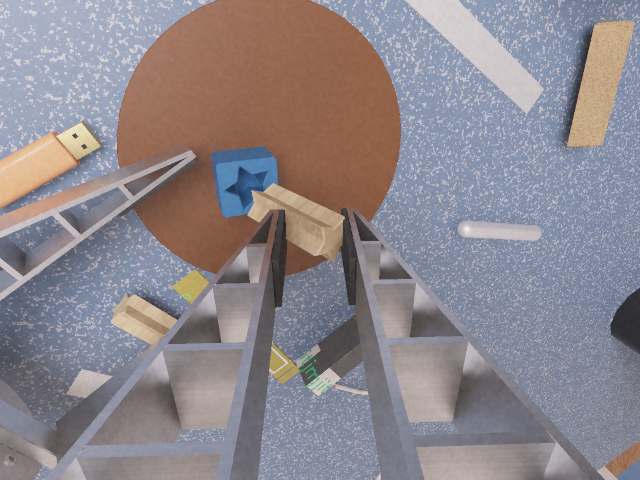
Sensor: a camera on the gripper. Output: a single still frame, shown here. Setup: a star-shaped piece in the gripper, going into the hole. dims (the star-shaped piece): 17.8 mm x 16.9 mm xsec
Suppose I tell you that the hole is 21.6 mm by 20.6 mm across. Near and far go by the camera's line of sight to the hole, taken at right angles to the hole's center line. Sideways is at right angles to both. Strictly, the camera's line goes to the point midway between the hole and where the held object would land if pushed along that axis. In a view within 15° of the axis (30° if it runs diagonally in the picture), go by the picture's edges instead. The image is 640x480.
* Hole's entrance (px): (249, 187)
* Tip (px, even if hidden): (263, 202)
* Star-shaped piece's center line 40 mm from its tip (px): (325, 235)
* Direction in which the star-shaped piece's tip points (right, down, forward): [-0.66, -0.35, 0.67]
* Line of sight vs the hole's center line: 23°
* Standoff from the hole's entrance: 20.4 mm
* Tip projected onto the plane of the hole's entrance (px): (253, 186)
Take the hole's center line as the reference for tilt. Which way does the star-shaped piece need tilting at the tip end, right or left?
Right
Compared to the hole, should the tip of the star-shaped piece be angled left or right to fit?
Right.
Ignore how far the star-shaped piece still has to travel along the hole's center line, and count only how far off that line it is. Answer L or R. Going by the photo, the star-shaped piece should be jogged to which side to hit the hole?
L
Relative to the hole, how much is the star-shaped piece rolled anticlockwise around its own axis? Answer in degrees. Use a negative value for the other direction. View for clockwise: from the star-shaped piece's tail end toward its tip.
19
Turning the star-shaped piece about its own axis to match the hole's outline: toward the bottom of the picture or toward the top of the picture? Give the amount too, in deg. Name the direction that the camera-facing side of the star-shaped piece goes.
Up, 19°
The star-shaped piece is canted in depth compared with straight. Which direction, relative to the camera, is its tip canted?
Toward the camera
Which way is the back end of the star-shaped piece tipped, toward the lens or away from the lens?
Away from the lens
